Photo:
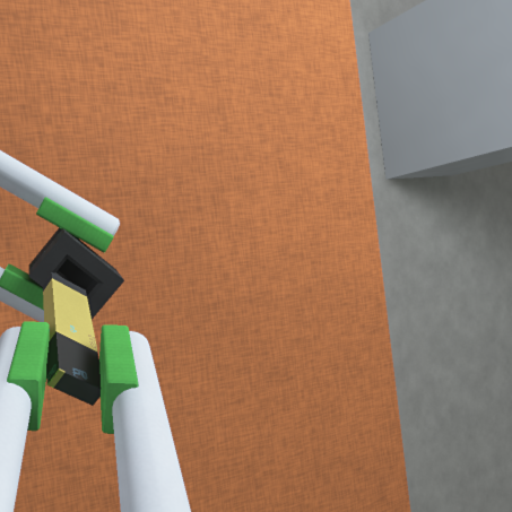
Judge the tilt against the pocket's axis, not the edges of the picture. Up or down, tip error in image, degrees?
Up 13°

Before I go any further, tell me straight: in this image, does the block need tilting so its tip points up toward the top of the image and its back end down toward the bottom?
No

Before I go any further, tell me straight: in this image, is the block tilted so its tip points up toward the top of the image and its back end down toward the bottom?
Yes

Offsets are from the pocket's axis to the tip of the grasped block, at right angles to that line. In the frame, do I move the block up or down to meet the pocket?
up

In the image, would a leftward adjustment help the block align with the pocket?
No

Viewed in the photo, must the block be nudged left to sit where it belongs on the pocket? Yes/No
No

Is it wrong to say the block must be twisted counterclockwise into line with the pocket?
Yes

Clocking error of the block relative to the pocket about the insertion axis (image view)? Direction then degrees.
CCW 8 deg

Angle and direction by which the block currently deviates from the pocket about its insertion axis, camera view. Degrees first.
8° counterclockwise

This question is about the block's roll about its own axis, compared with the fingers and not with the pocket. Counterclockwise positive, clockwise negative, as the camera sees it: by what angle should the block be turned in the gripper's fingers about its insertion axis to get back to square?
30°
